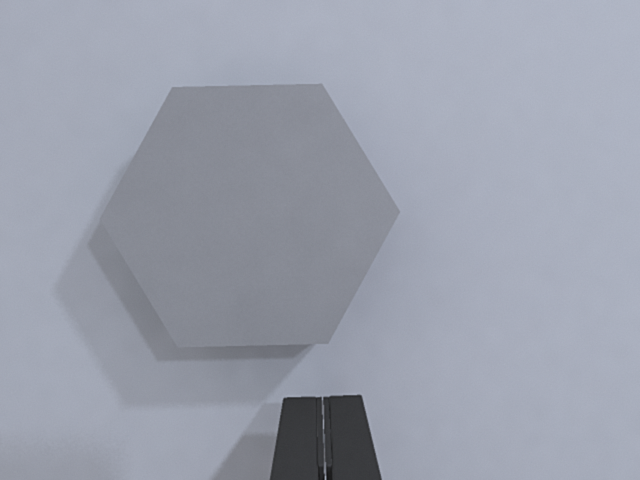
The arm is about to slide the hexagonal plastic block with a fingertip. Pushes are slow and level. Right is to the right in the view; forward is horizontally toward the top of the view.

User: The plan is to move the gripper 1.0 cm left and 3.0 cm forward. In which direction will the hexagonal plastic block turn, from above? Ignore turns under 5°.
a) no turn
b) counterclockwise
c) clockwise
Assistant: a
